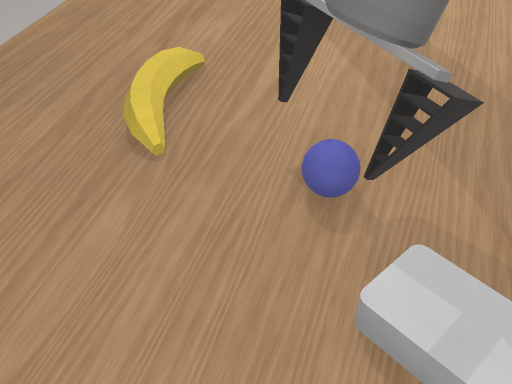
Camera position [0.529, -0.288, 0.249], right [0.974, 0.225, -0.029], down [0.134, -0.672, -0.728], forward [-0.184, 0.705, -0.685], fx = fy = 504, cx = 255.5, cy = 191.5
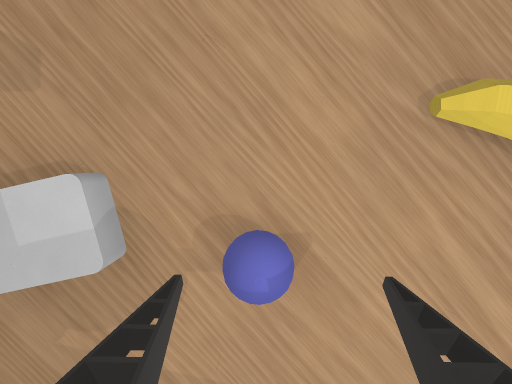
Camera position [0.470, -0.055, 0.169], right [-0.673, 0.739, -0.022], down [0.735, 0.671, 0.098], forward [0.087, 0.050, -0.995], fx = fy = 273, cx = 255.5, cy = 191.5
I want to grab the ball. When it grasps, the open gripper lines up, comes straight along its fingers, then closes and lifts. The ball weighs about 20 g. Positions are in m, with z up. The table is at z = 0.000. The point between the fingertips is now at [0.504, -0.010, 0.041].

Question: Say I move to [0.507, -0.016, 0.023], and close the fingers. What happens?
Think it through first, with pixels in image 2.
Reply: Open fingertips: [180, 262] and [358, 263]
Their height above the table: 0.023 m
Way in: clear.
The fingers overlap it by 0.019 m from their tips.
Width at the pads: 0.040 m
Once gripped, the pads press on it about 10° from head-on.
Weight: about 20 g
Center of mass: [258, 266]
The pads can hold that.
Answer: It's held firmly, and lifts cleanly.

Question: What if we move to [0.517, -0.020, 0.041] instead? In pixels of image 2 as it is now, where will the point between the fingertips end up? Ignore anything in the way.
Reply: [249, 284]
